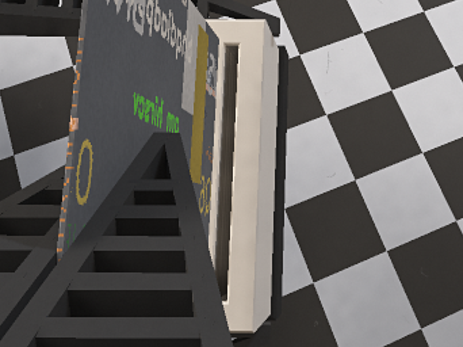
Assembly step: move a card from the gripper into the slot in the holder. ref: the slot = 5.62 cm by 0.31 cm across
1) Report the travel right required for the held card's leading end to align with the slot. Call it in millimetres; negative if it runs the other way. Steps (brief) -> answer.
Leading end at x=210, y=163, slot at x=225, y=167
Gap along the axis ≈ 9.4 mm
Pushed straight in, it lands at x=217, y=166
Its miss has a component of 8.1 px left
Scale that way ≈ 4.47 px/mm
Offset = 8.1 / 4.47 = 1.8 mm
Answer: +1.8
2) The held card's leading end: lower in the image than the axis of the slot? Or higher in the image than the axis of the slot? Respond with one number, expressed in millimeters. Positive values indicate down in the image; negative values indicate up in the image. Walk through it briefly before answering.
Leading end at x=210, y=163, slot at x=225, y=167
Gap along the axis ≈ 9.4 mm
Pushed straight in, it lands at x=217, y=166
Its miss has a component of 1.9 px up in the image
Scale that way ≈ 4.57 px/mm
Offset = 1.9 / 4.57 = 0.4 mm
Answer: -0.4
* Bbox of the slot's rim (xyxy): [212, 44, 238, 302]
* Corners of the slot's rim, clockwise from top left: x=225, y=44, x=238, y=44, x=226, y=302, x=212, y=302
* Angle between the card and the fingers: 34°
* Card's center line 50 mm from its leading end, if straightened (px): x=155, y=140
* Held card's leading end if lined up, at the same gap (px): x=219, y=165
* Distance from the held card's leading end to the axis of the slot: 1.9 mm
